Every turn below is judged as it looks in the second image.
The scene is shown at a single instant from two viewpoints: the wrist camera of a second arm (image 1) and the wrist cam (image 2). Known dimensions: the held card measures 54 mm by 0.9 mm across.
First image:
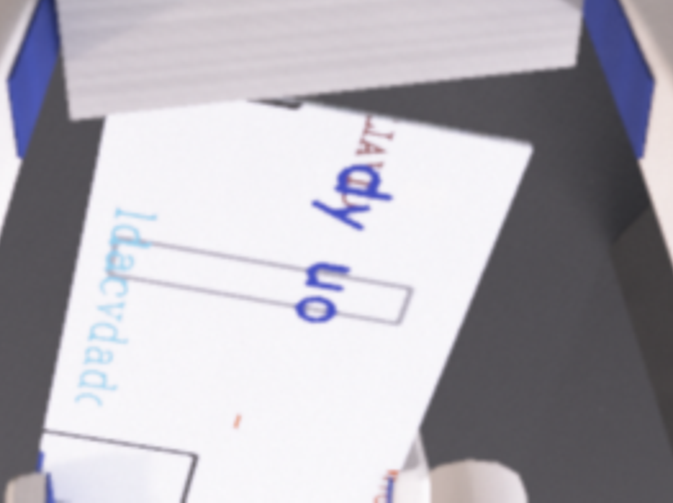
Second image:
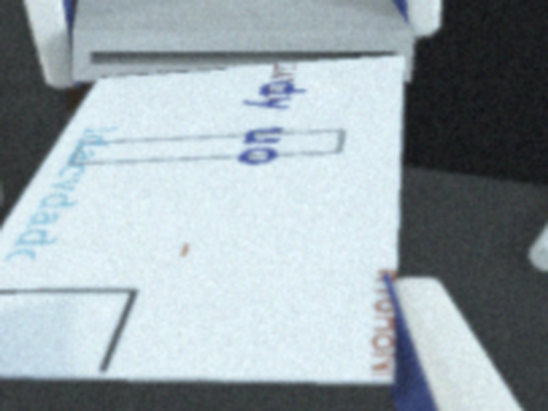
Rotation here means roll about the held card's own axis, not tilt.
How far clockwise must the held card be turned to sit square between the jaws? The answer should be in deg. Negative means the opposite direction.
10
